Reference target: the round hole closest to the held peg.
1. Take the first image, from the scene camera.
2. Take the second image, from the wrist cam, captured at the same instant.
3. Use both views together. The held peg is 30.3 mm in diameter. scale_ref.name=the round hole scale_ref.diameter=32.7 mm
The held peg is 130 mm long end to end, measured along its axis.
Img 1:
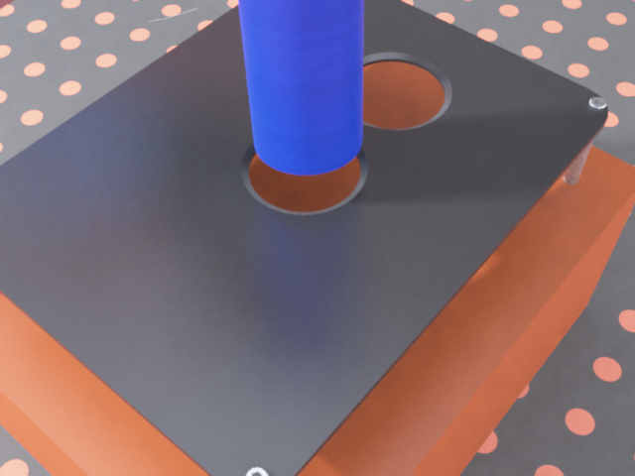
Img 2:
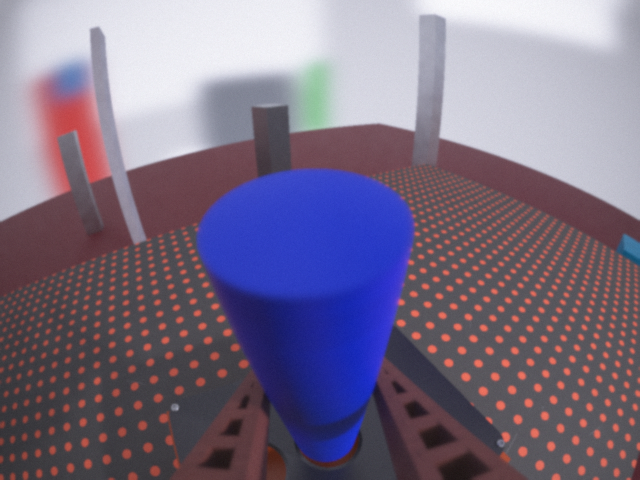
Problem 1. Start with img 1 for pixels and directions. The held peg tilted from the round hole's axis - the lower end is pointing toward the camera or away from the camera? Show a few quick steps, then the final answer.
If it were straight, the held peg would be seen about 45° from end-on
It's seen about 51° from end-on
Its upper end leans 51 - 45 = 6° away from the camera, so its lower end points toward the camera
=> Toward

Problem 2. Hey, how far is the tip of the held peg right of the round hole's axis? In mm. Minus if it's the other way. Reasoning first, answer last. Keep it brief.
Lower end at (308,139), round hole at (304,166)
Gap along the axis ≈ 10.0 mm
Pushed straight in, it lands at (308,164)
Its miss has a component of 4.4 px right
Scale that way ≈ 3.45 px/mm
Offset = 4.4 / 3.45 = 1.3 mm
=> 1.3

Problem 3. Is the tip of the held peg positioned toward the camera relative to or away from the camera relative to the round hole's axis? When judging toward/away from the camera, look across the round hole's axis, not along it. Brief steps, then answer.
Img 1: lower end at (308,139), round hole at (304,166)
Img 2: lower end at (325,434), round hole at (328,439)
Let g be the gap along the axis, d the offset away from img 1's camera, and s the offset to the right in img 1
s ≈ 1.3 mm
In img 1 it looks 7.5 mm out along the axis: 0.69 g + 0.73 d = 7.5
In img 2 it looks 2.7 mm out along the axis: 0.3 g - 0.9 d + 0.31 s = 2.7
Solving: g = 10.0 mm, d = 0.8 mm
=> Away

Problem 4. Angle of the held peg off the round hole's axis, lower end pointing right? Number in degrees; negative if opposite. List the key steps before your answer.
Lower end at (308,139)
30 mm back along its center line: (303,46)
If it were straight, that would be at (306,54)
The difference has a component of 2.3 px left
At about 3.97 px/mm, that's 2.3 / 3.97 = 0.6 mm
Its upper end leans asin(0.6 / 30) = 1° that way, so its lower end points right
=> 1
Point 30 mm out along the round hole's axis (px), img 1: (302,86)
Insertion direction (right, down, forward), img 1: [0.01, 0.62, 0.79]
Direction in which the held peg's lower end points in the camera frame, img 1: [0.03, 0.70, 0.71]
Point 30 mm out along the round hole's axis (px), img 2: (328,420)
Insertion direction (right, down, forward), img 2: [0.02, 0.85, 0.53]
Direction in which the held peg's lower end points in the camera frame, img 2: [0.04, 0.78, 0.62]
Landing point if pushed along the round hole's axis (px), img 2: (325,440)

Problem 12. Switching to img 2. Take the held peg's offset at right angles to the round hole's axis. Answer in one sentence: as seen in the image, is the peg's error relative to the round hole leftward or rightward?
Its error is leftward.
